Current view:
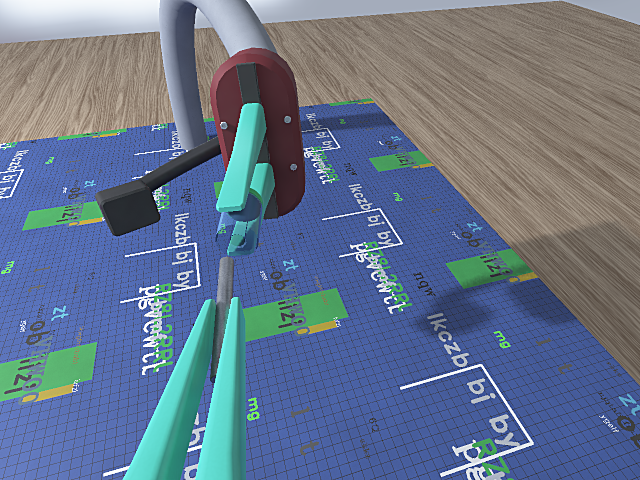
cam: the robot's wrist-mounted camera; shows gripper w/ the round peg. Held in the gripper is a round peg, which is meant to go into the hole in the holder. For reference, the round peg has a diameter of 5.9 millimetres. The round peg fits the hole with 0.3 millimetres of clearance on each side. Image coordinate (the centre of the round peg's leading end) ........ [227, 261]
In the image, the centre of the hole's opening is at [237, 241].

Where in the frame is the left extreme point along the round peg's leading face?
[219, 260]
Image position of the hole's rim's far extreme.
[236, 246]
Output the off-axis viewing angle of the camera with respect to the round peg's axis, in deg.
43.9°
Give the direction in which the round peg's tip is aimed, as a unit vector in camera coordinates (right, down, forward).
[-0.13, -0.65, 0.75]
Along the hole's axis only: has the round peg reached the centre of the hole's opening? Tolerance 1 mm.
No
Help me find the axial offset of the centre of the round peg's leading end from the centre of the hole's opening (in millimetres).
12.6 mm
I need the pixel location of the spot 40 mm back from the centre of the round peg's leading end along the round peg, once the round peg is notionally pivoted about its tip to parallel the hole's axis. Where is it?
[211, 342]
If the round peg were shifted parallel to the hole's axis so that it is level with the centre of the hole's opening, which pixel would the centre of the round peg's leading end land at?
[230, 241]
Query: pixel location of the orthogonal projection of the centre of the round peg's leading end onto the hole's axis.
[233, 260]
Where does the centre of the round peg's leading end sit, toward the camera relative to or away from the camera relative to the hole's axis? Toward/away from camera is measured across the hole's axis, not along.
Away
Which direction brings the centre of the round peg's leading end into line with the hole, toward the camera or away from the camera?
Toward
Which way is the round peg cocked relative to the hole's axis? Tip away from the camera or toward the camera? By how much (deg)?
Toward, 0.6°
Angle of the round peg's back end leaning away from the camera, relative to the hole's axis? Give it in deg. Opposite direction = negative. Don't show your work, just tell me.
+0.6
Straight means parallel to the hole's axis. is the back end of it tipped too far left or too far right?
right
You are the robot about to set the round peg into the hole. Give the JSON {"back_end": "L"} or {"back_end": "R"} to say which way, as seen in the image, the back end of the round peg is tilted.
{"back_end": "R"}
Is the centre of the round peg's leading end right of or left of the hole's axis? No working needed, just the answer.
Left
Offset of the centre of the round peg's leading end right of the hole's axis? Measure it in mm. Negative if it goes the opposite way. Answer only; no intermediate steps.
-2.6
